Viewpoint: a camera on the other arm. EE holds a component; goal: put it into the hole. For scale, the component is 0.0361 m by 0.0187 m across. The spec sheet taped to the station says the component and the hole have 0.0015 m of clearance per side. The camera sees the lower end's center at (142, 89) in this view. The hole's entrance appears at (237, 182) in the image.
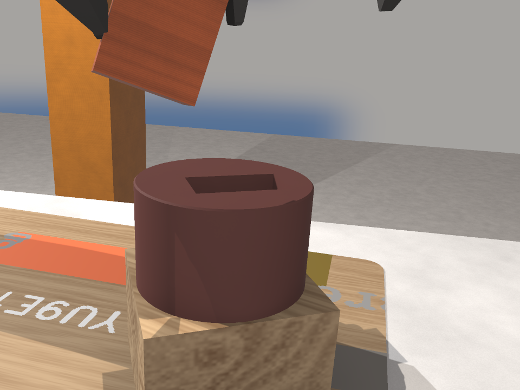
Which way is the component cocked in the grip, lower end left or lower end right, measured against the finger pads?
Left
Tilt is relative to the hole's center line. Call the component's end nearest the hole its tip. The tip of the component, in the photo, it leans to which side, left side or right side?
left
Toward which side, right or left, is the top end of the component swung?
right
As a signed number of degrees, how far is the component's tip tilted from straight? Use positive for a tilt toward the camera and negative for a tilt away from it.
+11°
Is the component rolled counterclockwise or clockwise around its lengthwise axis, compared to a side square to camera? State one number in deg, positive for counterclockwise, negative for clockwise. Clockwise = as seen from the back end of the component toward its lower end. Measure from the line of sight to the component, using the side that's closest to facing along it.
7
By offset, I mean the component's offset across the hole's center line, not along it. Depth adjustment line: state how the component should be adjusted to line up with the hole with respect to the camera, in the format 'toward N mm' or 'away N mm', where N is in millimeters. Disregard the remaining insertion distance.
away 4.8 mm
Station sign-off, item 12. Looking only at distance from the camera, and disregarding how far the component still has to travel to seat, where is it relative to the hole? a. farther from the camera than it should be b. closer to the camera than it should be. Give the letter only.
b
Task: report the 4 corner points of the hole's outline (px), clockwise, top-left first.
(184, 177), (273, 173), (292, 188), (196, 193)
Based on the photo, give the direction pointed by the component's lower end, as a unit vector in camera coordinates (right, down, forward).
[-0.32, 0.94, 0.09]
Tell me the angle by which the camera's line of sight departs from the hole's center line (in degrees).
73°
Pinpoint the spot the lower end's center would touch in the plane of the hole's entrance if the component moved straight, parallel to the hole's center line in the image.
(144, 185)
